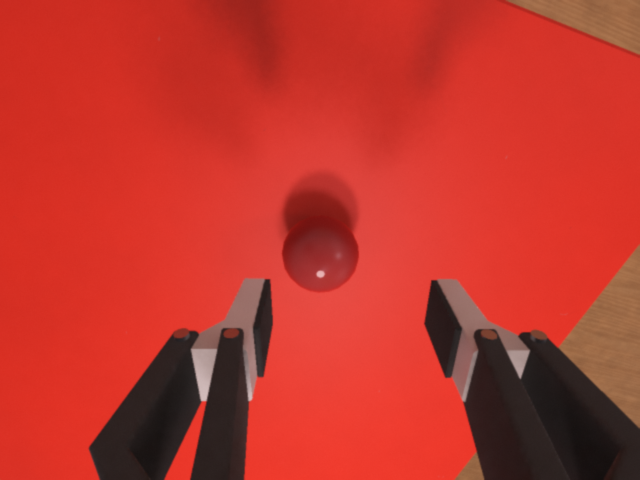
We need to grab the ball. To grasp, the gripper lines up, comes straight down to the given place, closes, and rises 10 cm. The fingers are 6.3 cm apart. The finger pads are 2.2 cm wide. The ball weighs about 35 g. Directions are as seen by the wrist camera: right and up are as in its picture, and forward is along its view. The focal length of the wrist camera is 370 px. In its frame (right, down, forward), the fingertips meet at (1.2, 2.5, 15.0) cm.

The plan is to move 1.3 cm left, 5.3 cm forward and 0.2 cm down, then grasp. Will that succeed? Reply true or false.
false

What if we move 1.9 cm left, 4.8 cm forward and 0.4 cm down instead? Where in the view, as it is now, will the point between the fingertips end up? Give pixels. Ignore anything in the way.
(306, 293)

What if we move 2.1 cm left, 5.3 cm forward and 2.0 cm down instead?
(303, 322)
